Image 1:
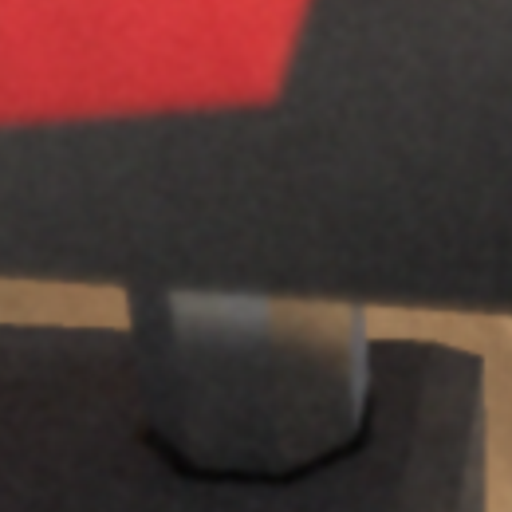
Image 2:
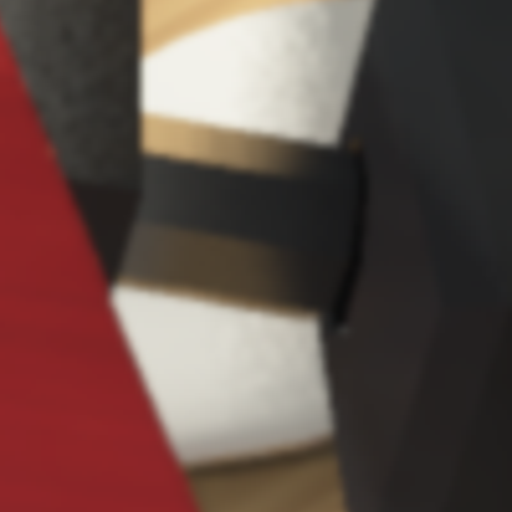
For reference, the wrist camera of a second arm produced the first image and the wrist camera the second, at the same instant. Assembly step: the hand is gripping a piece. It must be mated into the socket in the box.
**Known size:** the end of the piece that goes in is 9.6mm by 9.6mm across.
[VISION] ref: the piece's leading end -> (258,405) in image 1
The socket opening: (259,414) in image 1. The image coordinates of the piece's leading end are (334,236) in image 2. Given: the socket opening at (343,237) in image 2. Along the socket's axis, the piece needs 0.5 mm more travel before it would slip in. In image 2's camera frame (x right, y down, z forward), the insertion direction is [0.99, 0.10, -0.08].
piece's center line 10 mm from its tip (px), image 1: (240,216)
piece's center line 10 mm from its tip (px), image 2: (158,204)
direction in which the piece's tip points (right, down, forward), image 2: [0.98, 0.18, -0.07]
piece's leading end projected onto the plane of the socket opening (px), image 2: (343,237)
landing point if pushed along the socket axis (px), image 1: (259,414)

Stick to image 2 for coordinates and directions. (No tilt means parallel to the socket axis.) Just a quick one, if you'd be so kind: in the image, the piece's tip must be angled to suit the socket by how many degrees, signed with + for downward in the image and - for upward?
-5°
